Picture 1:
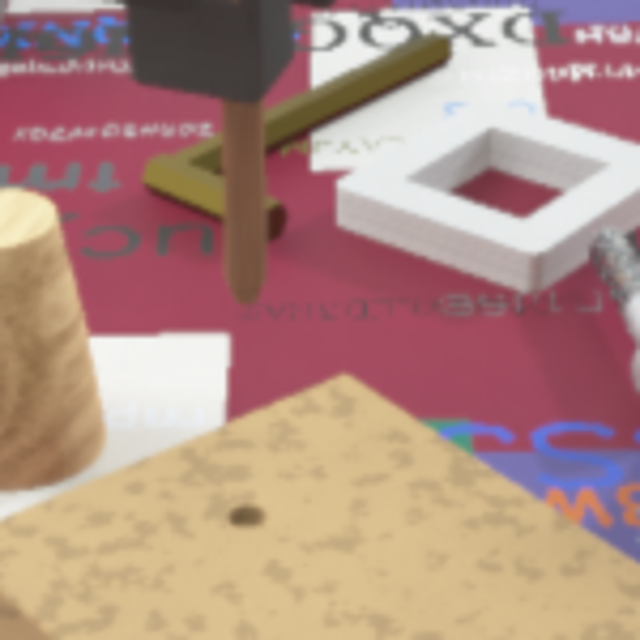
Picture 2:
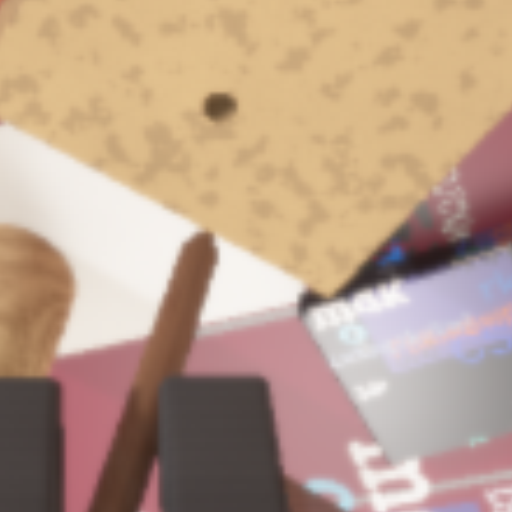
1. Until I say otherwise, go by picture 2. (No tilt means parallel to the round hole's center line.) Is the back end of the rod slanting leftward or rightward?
It slants leftward.

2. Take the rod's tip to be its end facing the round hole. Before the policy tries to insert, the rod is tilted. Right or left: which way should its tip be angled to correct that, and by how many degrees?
Left, 9 degrees

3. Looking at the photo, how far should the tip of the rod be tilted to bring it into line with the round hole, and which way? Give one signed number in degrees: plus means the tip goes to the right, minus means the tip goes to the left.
-9°

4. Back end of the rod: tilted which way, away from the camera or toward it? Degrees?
Away from the camera, 3°

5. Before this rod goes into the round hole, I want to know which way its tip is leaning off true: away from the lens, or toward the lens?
Toward the lens
